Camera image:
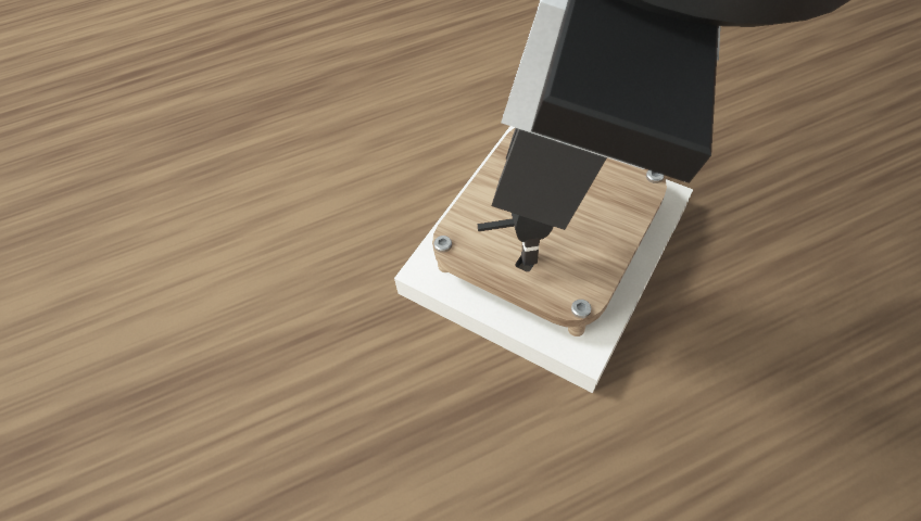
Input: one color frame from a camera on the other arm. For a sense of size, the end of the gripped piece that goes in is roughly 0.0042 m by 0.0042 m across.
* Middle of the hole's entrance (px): (525, 263)
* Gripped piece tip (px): (529, 259)
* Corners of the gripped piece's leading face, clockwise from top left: (520, 254), (534, 252), (537, 264), (523, 266)
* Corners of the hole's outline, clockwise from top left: (522, 254), (535, 260), (528, 272), (514, 265)
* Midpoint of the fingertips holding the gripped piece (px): (536, 183)
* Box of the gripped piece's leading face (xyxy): [520, 252, 537, 266]
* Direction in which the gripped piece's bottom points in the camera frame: [0.05, 0.55, 0.83]
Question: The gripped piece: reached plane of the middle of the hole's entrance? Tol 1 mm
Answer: Yes
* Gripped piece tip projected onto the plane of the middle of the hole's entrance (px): (529, 259)
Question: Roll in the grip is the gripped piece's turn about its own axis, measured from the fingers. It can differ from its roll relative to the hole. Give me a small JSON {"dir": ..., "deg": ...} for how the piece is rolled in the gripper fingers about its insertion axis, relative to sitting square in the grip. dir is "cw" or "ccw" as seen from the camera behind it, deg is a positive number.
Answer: {"dir": "ccw", "deg": 24}
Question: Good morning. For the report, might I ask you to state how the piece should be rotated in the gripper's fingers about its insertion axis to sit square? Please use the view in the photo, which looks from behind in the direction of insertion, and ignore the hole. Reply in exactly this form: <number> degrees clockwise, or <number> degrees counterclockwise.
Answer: 24 degrees clockwise
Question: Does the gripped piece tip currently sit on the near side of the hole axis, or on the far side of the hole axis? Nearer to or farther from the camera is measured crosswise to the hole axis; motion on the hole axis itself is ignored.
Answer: Far side
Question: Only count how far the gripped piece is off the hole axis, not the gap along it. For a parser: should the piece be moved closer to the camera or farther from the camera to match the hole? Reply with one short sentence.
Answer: It should be moved closer to the camera.
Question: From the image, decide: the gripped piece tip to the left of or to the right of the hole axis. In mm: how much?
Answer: 1 mm right
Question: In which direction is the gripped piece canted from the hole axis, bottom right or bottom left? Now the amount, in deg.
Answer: 0°
